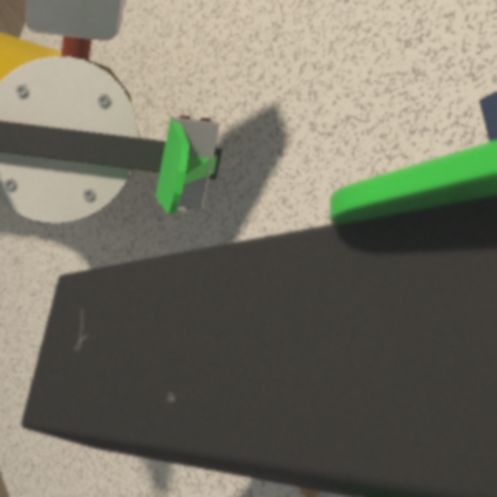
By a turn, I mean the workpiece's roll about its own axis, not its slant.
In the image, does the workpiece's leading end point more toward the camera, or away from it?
away
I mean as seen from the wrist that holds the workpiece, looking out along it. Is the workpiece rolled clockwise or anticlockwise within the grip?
clockwise
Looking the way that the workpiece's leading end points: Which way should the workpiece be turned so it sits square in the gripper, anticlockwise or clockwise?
anticlockwise
